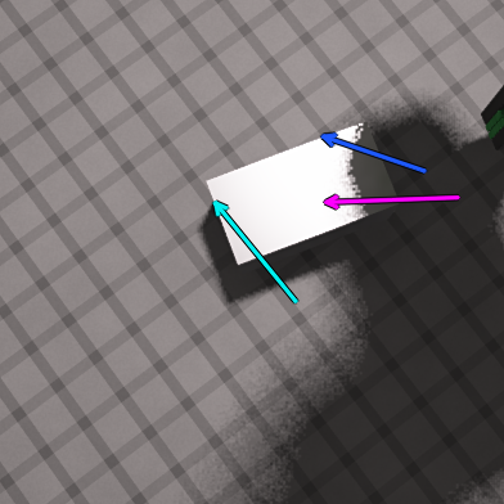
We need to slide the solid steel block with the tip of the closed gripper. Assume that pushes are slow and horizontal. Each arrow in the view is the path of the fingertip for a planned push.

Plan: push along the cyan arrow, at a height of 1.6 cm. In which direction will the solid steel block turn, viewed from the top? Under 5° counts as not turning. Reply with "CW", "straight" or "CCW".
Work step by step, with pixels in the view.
The push goes from (295, 301) to (215, 203).
In the view, it goes mostly up.
The center of mass is at (302, 200).
The push's line passes left of the center of mass.
Pushing up, left of the center of mass, turns it clockwise.
Answer: CW
